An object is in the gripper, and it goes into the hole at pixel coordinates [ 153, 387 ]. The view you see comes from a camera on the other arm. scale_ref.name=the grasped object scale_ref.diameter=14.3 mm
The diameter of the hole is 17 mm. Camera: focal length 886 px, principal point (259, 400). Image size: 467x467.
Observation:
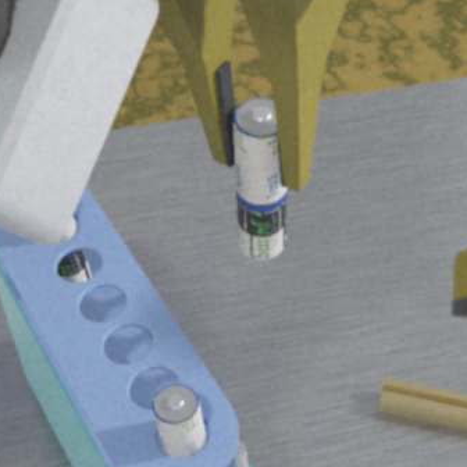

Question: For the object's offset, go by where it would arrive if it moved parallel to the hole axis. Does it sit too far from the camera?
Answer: Yes.
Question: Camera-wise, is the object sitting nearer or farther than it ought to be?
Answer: farther
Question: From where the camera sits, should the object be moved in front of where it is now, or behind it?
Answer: in front
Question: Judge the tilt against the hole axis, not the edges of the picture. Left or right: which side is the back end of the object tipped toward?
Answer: Right
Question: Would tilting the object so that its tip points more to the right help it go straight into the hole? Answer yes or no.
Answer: yes
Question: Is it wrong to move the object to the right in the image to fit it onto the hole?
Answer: Yes
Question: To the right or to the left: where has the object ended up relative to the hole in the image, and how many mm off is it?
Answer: To the right, 40.8 mm
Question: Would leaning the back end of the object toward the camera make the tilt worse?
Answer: Yes
